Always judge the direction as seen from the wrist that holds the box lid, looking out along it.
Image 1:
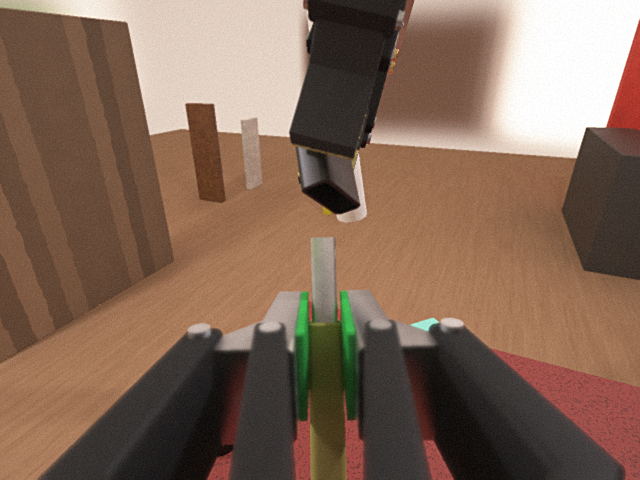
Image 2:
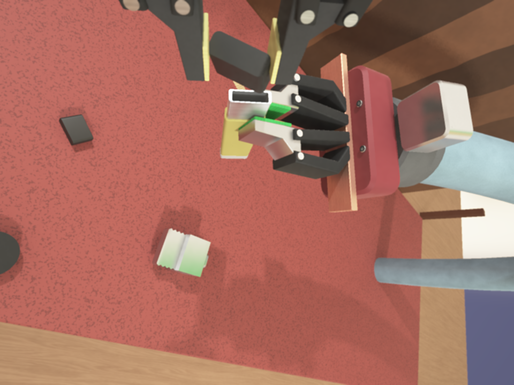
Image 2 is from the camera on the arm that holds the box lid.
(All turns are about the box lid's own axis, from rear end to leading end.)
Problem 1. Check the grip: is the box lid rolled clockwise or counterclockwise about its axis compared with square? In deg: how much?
27.2 degrees clockwise
